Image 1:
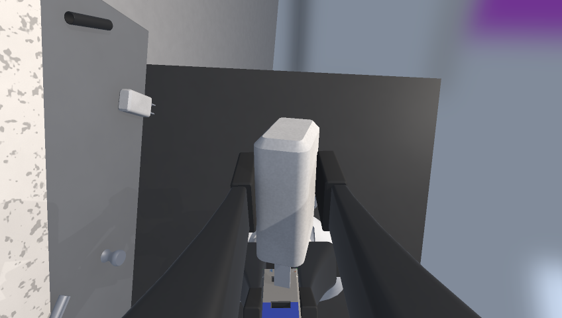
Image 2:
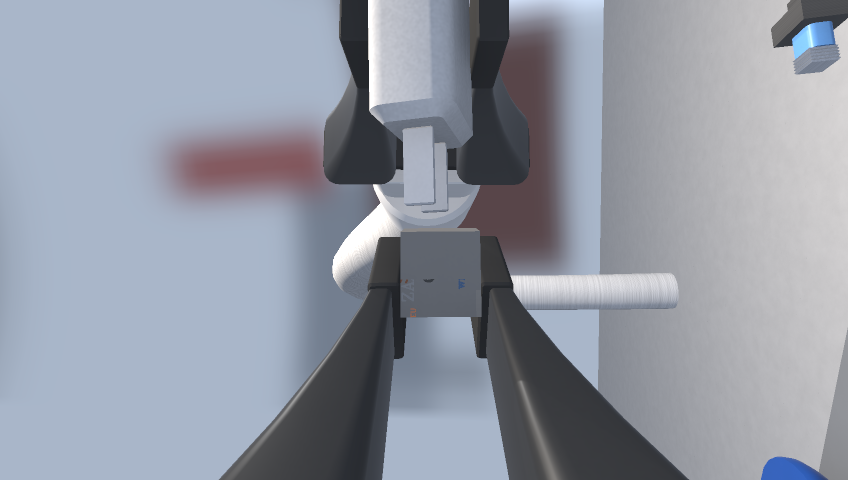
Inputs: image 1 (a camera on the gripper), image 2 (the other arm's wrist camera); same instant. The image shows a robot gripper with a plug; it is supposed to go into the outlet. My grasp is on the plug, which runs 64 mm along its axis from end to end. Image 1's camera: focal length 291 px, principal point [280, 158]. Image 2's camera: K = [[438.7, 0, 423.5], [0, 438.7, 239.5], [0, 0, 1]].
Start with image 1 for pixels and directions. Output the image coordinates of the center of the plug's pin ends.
[285, 274]
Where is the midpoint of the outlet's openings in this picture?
[280, 291]
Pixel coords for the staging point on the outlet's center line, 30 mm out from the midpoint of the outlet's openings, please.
[280, 233]
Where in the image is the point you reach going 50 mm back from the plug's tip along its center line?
[288, 166]
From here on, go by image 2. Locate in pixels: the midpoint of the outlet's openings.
[438, 234]
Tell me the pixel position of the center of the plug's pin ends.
[427, 208]
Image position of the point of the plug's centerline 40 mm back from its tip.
[423, 31]
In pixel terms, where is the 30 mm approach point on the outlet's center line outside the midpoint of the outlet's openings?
[436, 105]
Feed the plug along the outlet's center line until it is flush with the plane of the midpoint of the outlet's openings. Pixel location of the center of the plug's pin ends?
[428, 232]
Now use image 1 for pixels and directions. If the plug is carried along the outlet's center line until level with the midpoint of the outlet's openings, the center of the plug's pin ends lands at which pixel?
[285, 283]
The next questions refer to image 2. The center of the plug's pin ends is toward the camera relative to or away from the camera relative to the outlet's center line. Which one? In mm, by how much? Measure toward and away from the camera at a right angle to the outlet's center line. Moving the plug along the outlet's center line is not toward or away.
toward, 4.0 mm
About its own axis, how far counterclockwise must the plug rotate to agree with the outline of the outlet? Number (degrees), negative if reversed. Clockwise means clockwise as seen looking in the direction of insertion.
15
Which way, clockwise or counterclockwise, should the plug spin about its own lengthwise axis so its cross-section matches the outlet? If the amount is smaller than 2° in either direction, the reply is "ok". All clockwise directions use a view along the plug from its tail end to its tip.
counterclockwise
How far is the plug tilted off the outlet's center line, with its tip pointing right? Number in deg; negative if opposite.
1
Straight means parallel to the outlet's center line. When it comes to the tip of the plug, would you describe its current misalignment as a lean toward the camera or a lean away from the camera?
Away
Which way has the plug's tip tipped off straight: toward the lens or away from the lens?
Away from the lens, by 2°.
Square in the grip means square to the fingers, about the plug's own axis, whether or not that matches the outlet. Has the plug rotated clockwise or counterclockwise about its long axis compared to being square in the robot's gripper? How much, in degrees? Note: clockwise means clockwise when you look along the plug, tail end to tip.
clockwise, 15°
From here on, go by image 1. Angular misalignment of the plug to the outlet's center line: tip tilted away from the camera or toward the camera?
toward
